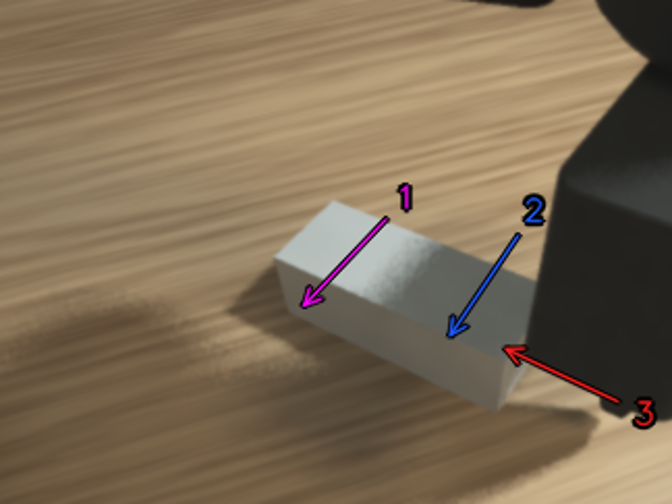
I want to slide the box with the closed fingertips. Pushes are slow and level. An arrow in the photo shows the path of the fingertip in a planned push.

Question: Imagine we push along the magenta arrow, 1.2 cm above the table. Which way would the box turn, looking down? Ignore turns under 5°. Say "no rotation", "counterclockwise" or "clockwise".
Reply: counterclockwise
